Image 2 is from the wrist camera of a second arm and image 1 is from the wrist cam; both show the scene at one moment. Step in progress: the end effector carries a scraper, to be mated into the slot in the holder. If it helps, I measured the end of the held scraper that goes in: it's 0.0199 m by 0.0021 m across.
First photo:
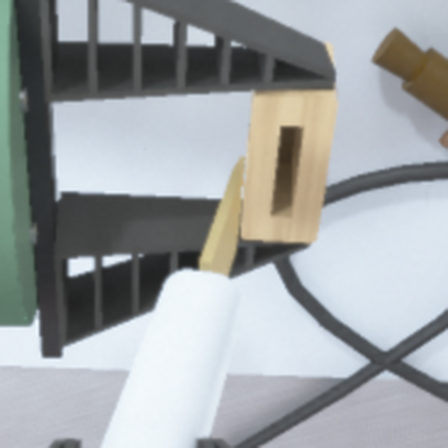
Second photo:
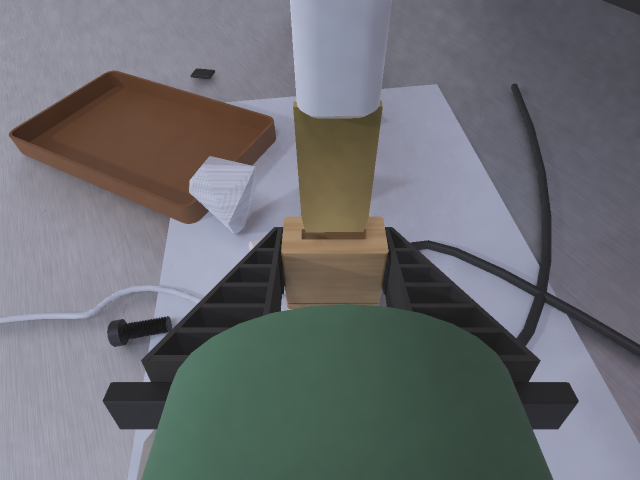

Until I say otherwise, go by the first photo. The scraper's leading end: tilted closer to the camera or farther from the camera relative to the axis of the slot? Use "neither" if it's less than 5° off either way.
neither

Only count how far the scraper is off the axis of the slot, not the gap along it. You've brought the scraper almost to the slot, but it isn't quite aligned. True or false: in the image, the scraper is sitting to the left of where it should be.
True

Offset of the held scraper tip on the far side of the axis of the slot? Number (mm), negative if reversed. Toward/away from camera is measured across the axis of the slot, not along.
-1.2

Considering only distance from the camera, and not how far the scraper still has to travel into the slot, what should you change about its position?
Move it farther from the camera

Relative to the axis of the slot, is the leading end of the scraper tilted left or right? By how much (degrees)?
7° right

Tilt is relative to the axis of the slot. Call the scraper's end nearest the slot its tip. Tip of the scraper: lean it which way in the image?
Left
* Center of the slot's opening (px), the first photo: [286, 173]
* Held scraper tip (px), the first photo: [239, 194]
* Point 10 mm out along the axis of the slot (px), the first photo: [286, 194]
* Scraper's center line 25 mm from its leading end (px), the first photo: [220, 251]
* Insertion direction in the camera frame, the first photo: [0.13, -0.68, 0.72]
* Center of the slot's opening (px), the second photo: [334, 234]
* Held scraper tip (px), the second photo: [334, 230]
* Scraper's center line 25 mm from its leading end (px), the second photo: [336, 171]
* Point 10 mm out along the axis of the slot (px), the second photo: [335, 212]
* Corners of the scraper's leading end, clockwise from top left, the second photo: [305, 229], [363, 229], [363, 231], [305, 232]
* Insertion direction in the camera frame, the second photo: [0.00, 0.70, 0.72]
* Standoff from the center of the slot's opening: 11.8 mm
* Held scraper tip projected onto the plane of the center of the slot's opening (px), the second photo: [333, 256]
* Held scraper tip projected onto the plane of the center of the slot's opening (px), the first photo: [241, 169]
